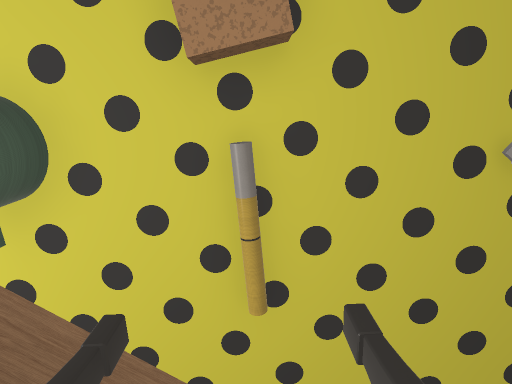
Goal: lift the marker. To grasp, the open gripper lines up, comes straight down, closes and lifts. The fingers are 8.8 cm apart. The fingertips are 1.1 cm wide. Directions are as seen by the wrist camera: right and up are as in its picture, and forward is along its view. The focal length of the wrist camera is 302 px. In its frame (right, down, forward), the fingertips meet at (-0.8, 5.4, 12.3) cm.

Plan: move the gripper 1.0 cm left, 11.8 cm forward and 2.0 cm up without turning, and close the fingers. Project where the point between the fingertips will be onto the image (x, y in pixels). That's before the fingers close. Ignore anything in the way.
(232, 234)

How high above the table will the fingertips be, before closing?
0.5 cm

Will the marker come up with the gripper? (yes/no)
yes

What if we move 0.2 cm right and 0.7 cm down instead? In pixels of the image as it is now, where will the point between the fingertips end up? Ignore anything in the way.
(240, 340)

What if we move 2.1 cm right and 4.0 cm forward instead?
(278, 291)
